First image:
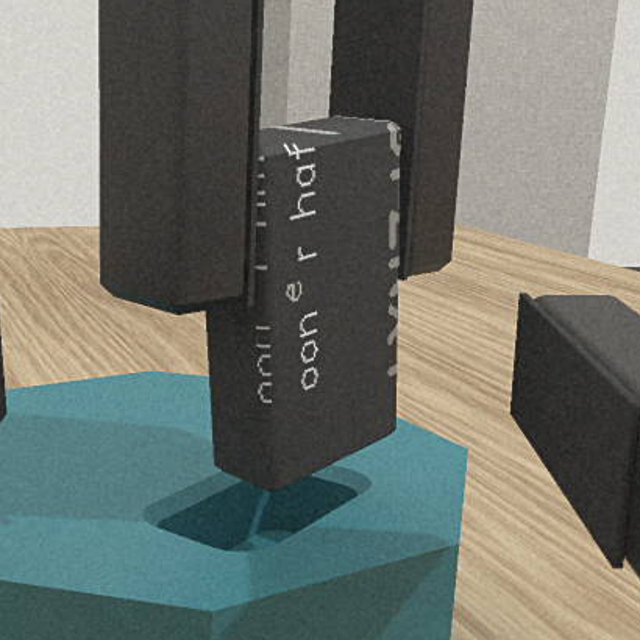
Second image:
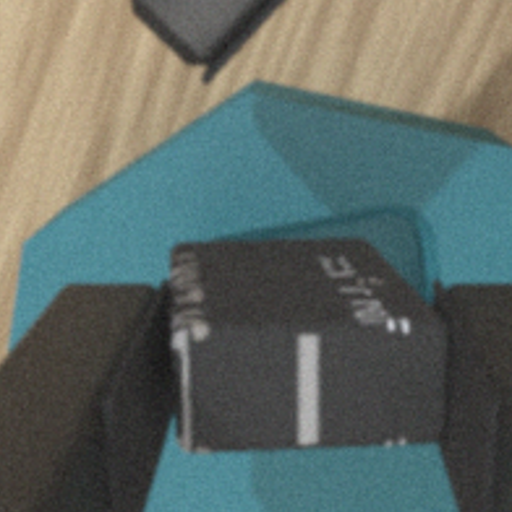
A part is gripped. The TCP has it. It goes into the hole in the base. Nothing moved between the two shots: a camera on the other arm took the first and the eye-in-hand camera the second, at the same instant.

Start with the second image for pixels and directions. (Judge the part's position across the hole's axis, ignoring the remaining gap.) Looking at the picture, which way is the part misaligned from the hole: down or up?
Up

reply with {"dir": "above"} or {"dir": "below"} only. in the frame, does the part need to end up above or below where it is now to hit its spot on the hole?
{"dir": "below"}

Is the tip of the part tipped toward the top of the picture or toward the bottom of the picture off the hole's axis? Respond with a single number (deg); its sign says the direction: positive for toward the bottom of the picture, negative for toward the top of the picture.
1.1

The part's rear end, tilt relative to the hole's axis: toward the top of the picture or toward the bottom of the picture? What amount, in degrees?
1.1° up

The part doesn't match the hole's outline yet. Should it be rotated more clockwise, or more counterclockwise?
It should be rotated more counterclockwise.
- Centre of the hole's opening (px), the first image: [262, 496]
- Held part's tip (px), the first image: [307, 450]
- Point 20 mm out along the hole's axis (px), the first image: [267, 368]
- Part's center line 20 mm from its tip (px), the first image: [305, 324]
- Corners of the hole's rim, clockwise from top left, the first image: [144, 515], [274, 453], [368, 479], [246, 551]
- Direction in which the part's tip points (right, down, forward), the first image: [0.03, 0.93, 0.35]
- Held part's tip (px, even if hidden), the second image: [272, 285]
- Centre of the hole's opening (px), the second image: [316, 293]
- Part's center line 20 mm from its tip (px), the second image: [287, 321]
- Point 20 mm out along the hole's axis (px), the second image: [318, 331]
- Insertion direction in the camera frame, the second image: [0.00, -0.30, 0.95]
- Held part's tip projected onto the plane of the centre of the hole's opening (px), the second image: [273, 273]
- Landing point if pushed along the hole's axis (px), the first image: [305, 492]

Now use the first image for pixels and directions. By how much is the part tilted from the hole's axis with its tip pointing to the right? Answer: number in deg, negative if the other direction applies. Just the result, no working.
3.8

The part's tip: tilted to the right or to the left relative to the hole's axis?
Right
